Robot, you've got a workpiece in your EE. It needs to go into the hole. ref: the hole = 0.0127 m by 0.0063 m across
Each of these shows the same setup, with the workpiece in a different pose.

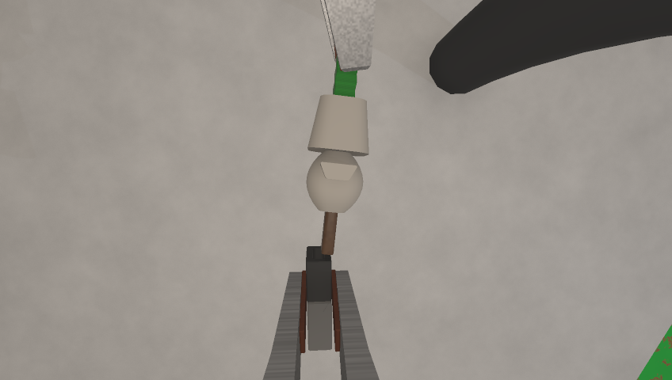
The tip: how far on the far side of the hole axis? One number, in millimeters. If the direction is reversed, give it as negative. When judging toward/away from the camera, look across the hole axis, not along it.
-3
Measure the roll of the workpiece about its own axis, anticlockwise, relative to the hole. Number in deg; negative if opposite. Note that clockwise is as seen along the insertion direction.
0

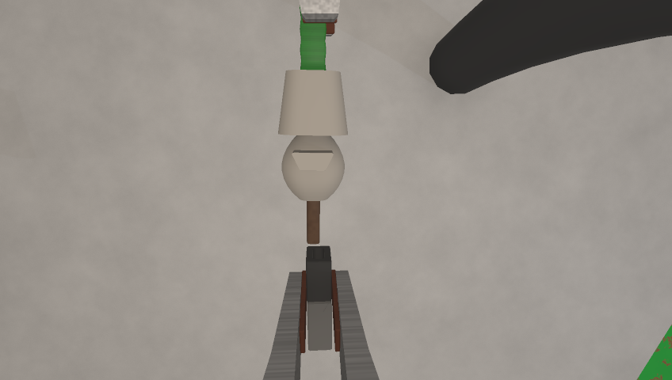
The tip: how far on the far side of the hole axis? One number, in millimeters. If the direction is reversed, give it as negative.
-9
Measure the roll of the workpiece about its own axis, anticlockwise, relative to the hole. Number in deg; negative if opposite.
0

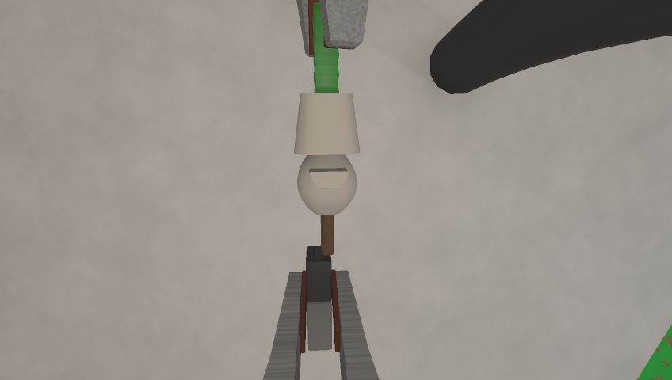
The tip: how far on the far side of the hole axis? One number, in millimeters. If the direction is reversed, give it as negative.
-4
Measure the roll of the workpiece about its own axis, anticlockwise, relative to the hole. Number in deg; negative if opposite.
1

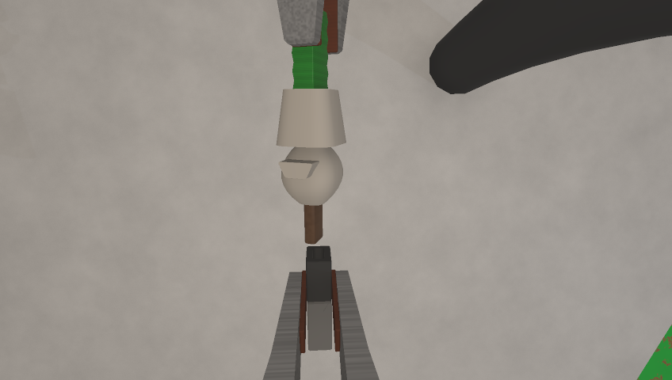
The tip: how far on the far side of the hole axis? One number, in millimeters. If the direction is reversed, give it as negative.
5
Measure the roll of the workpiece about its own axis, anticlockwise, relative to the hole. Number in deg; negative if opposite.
-23

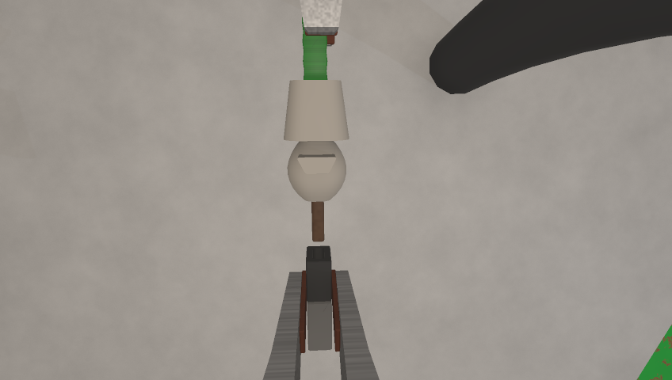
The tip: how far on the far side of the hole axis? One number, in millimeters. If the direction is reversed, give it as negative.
0
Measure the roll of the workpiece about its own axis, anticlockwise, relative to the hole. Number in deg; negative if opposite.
0

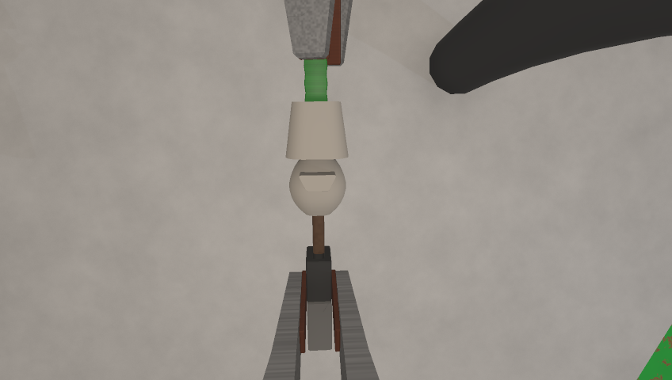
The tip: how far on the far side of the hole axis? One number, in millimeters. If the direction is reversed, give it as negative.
5
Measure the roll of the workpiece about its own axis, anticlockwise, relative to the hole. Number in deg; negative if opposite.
0

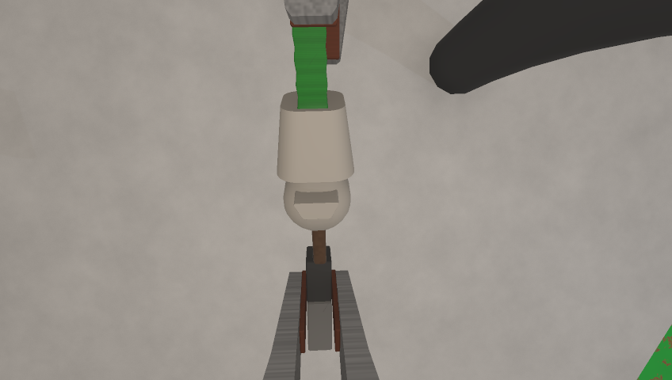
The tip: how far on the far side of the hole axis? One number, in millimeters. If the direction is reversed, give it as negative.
-11
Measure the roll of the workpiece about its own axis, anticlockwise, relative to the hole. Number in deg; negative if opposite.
-1

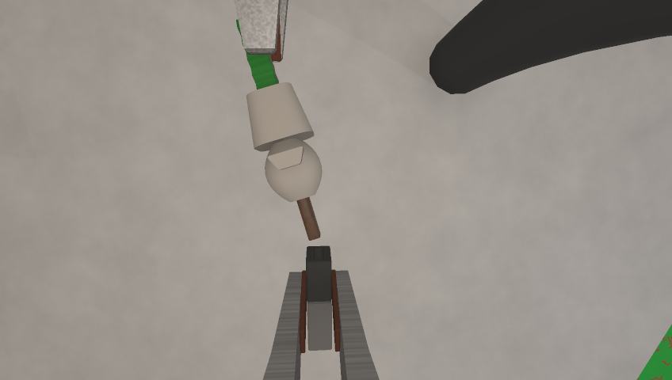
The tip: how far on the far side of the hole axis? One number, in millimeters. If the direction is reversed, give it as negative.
0
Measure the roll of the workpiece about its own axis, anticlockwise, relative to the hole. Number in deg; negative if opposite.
0
